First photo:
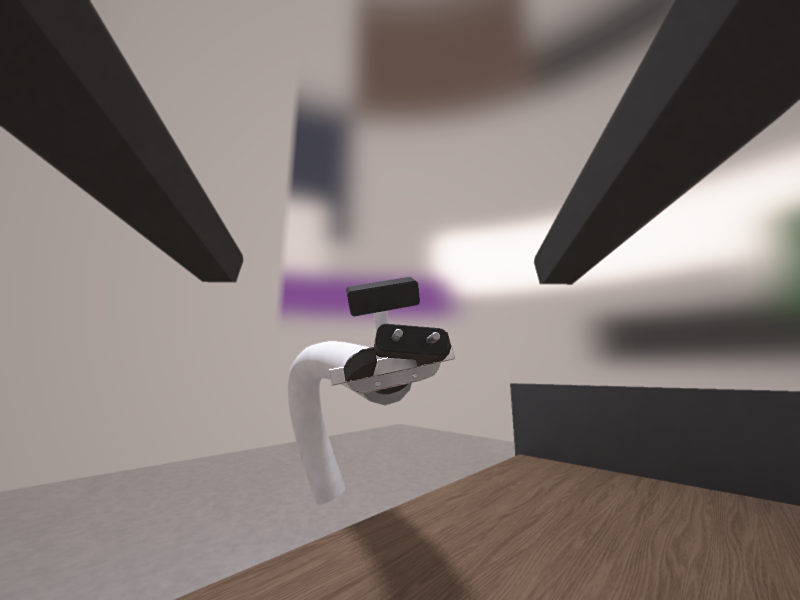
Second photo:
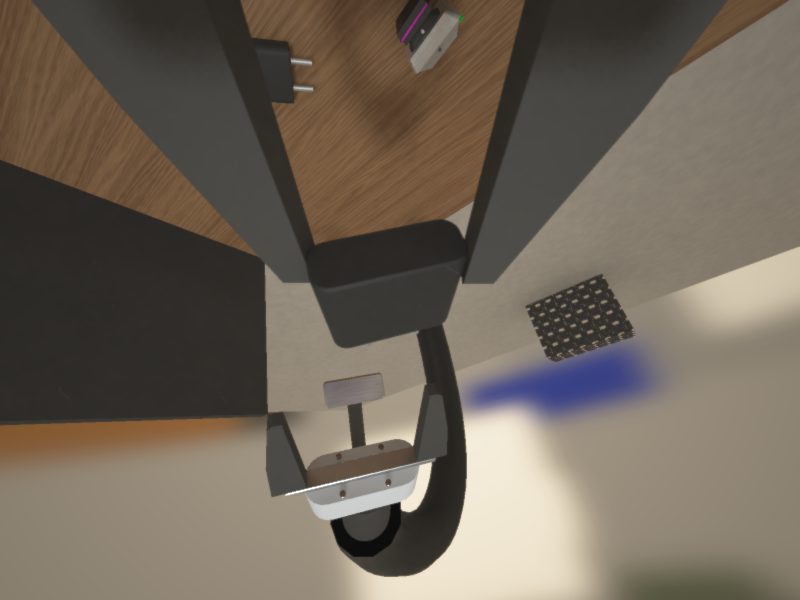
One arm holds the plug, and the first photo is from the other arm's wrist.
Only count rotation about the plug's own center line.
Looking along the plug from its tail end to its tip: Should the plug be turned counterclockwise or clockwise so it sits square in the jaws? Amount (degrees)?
16° clockwise
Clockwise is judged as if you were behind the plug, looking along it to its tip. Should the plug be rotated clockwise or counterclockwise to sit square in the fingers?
clockwise
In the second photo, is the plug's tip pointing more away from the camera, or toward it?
away
